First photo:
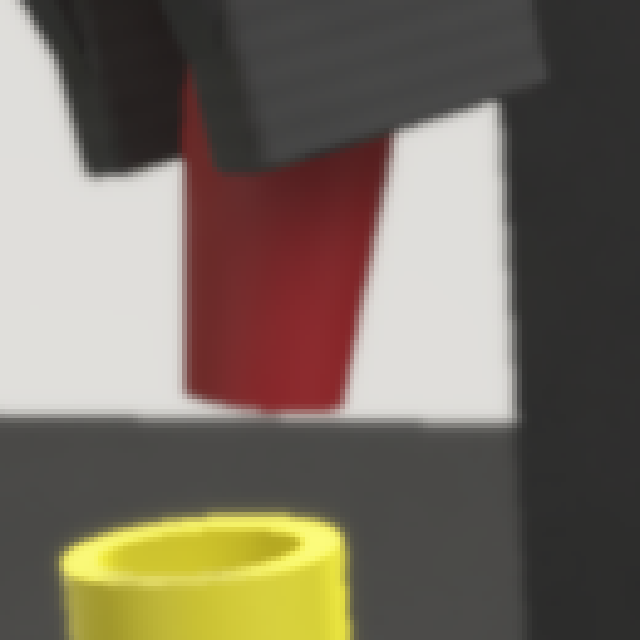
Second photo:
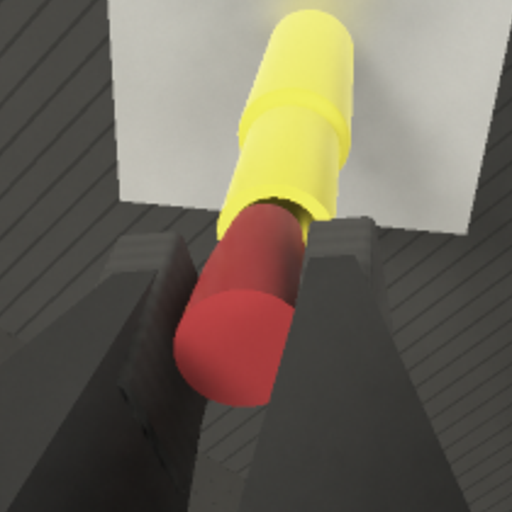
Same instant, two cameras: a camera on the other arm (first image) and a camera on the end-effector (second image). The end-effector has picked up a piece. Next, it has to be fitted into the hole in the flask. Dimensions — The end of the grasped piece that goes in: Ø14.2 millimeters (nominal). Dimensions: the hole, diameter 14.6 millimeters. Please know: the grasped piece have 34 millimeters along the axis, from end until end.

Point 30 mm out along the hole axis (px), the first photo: (163,111)
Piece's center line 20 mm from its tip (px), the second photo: (254,296)
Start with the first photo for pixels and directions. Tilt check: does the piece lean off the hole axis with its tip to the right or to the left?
Left
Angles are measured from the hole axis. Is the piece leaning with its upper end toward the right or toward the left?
Its upper end is leaning toward the right.
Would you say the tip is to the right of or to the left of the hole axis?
Right
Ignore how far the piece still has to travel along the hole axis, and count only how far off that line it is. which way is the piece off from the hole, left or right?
right
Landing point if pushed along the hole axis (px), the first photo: (273,538)
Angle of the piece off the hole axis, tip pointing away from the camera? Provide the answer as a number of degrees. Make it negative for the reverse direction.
0
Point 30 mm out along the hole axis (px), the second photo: (253,350)
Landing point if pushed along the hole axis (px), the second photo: (272,207)
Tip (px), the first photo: (263,397)
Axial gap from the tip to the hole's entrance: 0.0100 m
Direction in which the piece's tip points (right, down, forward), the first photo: [-0.08, 0.95, 0.31]
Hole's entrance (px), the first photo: (200,550)
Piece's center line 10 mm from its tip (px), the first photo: (277,252)
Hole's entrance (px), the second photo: (276,235)
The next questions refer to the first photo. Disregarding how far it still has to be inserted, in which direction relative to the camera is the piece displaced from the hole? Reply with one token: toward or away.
away
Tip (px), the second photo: (265,238)
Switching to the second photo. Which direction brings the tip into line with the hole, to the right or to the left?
Right
